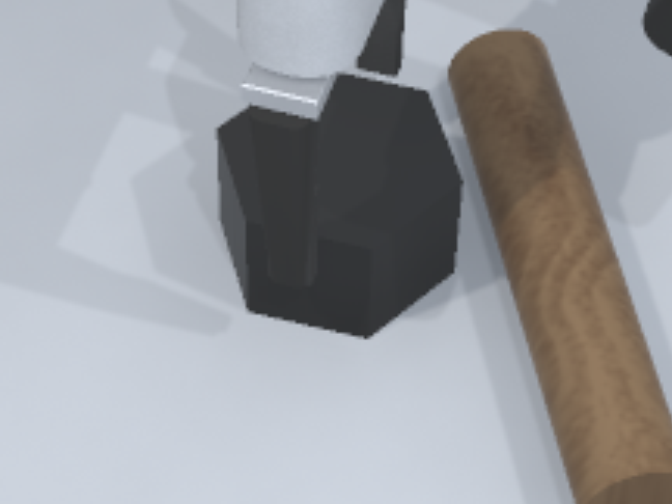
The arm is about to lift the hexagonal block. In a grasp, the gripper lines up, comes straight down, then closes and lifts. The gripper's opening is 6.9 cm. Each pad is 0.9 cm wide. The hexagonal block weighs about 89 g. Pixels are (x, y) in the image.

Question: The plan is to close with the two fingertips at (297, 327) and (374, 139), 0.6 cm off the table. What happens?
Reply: It's held firmly, and lifts cleanly.
